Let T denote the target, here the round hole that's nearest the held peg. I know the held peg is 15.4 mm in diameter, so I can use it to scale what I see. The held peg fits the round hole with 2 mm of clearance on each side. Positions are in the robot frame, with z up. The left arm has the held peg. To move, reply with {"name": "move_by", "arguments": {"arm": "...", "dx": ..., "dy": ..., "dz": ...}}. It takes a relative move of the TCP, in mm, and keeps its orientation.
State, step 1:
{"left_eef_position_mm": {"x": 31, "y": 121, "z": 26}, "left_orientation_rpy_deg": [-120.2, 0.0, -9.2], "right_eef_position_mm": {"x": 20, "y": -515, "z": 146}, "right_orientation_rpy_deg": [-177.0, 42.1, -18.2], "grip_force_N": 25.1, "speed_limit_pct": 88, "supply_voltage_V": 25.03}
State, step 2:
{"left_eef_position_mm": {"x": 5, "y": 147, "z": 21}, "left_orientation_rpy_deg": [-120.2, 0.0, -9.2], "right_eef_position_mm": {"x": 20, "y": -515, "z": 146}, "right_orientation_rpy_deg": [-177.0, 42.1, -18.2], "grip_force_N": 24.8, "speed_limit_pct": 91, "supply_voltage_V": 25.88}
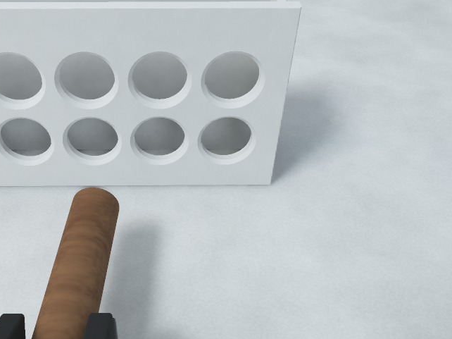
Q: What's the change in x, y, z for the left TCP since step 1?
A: {"x": -26, "y": 26, "z": -5}

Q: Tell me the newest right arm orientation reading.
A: [-177.0, 42.1, -18.2]

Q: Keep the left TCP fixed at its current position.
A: {"name": "move_by", "arguments": {"arm": "left", "dx": 0, "dy": 0, "dz": 0}}
